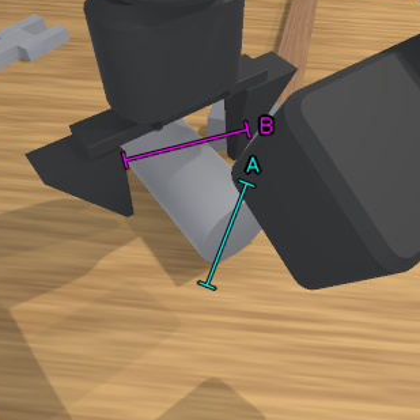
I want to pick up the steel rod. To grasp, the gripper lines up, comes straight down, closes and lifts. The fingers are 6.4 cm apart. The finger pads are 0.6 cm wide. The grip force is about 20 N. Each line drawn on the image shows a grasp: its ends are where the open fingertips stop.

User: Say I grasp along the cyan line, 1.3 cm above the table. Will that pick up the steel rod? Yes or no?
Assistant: No
